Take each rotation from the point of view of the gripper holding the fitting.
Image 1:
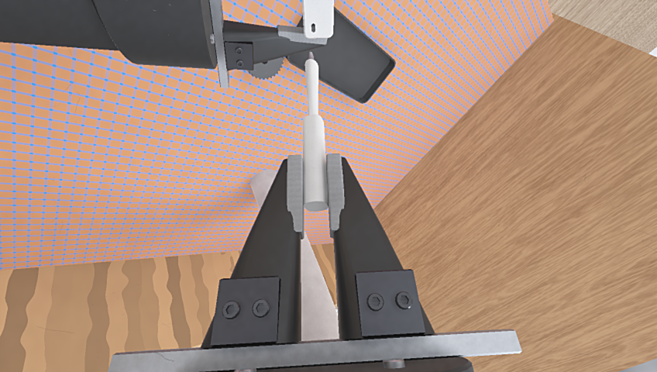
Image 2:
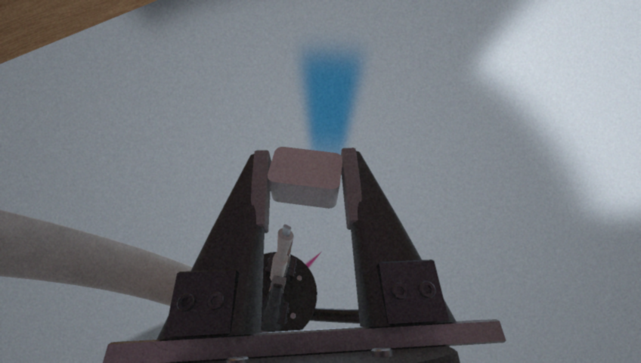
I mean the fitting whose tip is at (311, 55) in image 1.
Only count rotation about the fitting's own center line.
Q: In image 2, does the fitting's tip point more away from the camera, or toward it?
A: toward
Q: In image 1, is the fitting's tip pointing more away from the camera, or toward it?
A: away
